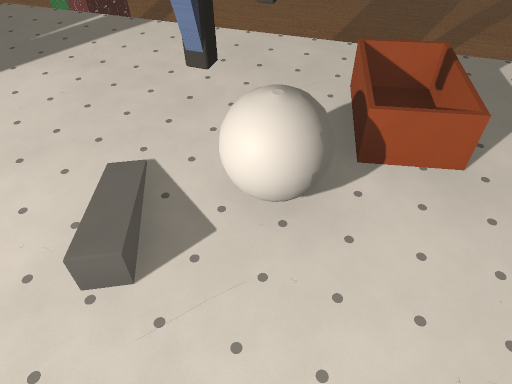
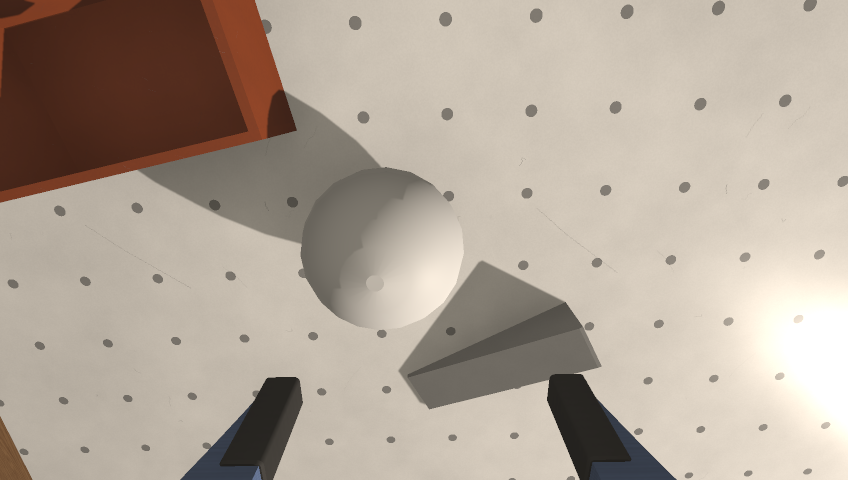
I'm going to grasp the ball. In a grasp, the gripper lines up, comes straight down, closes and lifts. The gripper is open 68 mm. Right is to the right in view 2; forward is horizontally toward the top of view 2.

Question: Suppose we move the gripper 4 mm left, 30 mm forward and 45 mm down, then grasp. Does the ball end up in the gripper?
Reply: No

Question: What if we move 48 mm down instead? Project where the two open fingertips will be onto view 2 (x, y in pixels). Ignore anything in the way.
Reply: [336, 305] and [511, 303]

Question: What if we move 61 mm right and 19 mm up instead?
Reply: [541, 447] and [834, 444]

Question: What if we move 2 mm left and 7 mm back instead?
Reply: [297, 411] and [538, 409]

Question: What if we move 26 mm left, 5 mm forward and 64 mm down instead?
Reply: [282, 276] and [443, 274]
